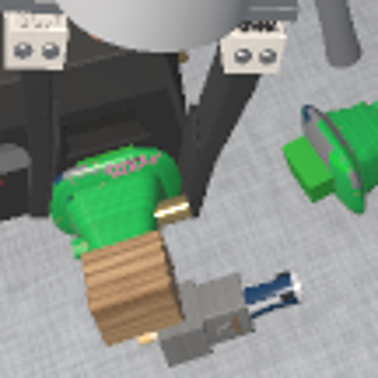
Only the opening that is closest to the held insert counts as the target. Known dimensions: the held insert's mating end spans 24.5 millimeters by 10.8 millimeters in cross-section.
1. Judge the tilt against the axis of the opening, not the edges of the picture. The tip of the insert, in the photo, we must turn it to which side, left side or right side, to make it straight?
right

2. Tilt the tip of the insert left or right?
Right
